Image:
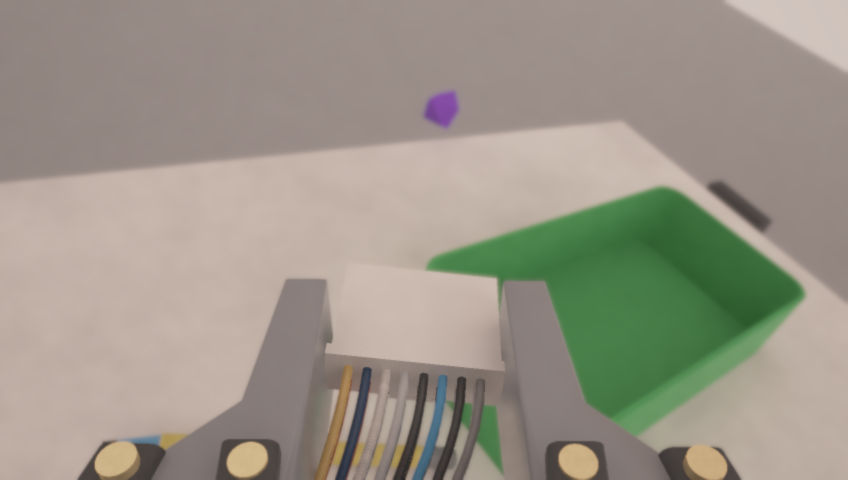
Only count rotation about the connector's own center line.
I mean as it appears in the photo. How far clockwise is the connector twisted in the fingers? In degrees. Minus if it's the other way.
+5
